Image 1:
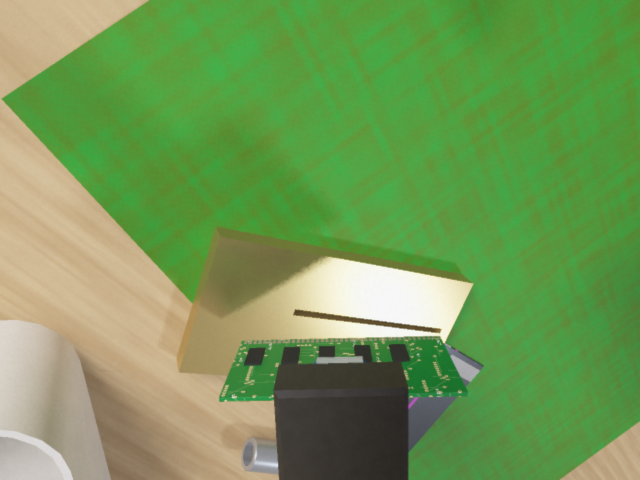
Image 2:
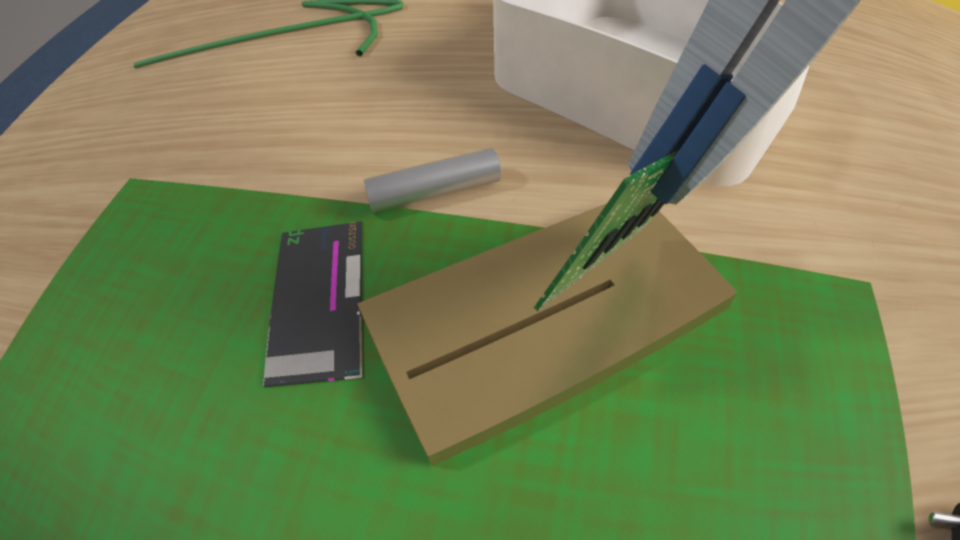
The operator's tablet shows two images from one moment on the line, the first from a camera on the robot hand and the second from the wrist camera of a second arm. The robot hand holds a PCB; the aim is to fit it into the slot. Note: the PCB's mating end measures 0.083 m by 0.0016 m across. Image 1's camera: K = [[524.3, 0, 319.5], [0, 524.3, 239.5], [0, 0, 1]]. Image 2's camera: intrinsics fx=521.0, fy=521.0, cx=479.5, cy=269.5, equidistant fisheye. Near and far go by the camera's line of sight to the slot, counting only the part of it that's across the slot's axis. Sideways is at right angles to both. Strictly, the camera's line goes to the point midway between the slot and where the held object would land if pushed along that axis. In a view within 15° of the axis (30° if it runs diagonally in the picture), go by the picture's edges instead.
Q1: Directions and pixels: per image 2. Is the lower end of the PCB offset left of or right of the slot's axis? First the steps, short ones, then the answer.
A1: Leading end at (600, 259), slot at (517, 326)
Gap along the axis ≈ 24.1 mm
Pushed straight in, it lands at (591, 301)
Its miss has a component of 69.8 px right
Scale that way ≈ 2.75 px/mm
Offset = 69.8 / 2.75 = 25.4 mm
Final answer: Right
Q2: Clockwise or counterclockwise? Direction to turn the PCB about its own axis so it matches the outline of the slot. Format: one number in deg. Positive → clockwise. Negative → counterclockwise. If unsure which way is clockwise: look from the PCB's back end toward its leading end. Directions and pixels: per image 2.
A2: 21
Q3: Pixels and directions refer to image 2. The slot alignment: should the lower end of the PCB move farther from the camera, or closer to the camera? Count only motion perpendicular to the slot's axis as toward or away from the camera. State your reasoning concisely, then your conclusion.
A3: Image 2: leading end at (600, 259), slot at (517, 326)
Image 1: leading end at (340, 339), slot at (372, 322)
Let g be the gap along the axis, d the offset away from image 2's camera, and s the offset to the right in image 2
s ≈ 25.4 mm
In image 2 it looks 23.7 mm out along the axis: 0.55 g + 0.83 d - 0.1 s = 23.7
In image 1 it looks -2.4 mm out along the axis: 0.68 g - 0.02 d - 0.73 s = -2.4
Solving: g = 24.2 mm, d = 15.6 mm
Final answer: Closer
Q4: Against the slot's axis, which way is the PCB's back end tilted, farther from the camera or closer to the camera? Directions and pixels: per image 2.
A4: Farther
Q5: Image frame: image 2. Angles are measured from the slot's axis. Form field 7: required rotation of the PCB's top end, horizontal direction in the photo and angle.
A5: Left, 22°
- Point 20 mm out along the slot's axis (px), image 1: (391, 346)
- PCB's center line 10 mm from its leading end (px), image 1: (340, 349)
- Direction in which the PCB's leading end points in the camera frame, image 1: [0.02, -0.23, 0.97]
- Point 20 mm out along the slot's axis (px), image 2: (518, 293)
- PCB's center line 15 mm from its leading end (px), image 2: (624, 227)
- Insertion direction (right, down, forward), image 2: [0.03, 0.64, 0.77]
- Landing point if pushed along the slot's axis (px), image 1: (321, 308)
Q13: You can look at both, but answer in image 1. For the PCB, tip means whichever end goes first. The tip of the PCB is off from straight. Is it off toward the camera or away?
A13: away
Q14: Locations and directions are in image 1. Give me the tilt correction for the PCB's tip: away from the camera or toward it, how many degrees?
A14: Toward the camera, 22°
